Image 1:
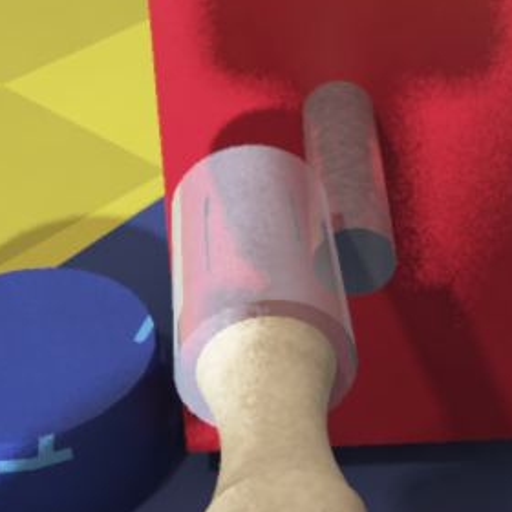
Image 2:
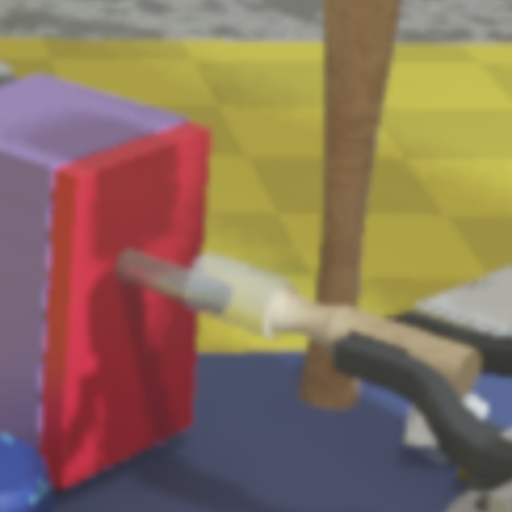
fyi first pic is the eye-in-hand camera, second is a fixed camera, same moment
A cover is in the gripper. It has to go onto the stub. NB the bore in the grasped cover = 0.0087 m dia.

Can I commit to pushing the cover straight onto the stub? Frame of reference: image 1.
No. Tilt the cover's tail end 4 degrees left, pivoting on its leading end. Move the cover 9.9 mm right and 7.8 mm away from the camera. Then push it straight on.
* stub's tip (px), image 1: (354, 262)
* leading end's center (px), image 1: (249, 207)
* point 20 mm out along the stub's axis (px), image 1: (369, 404)
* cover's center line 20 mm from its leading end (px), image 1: (264, 352)
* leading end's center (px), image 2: (201, 282)
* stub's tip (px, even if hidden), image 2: (222, 299)
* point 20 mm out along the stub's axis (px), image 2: (290, 323)
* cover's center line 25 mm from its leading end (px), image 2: (291, 313)
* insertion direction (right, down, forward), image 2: [-0.68, -0.22, 0.70]
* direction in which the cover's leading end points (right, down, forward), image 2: [-0.73, -0.24, 0.64]
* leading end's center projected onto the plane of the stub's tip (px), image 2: (199, 281)
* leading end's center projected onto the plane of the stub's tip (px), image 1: (249, 203)
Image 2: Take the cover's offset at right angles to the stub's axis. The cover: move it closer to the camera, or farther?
Farther
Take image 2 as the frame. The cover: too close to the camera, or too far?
Too close
